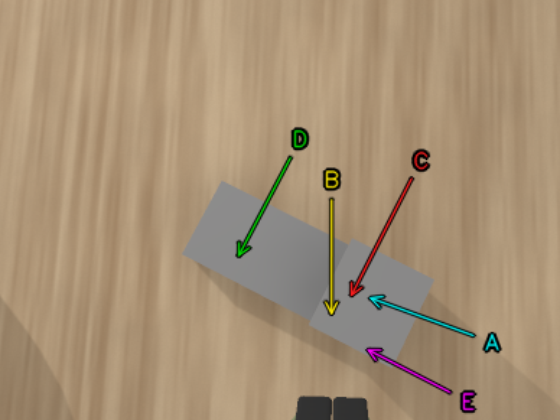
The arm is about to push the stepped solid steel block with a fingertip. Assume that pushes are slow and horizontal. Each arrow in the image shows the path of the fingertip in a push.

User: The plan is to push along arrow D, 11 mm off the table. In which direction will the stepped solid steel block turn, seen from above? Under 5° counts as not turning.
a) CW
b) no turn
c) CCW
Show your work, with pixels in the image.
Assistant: The push goes from [290, 157] to [238, 255].
In the image, it goes mostly down.
The center of mass is at [331, 283].
The push's line passes left of the center of mass.
Pushing down, left of the center of mass, turns it counterclockwise.
Answer: c
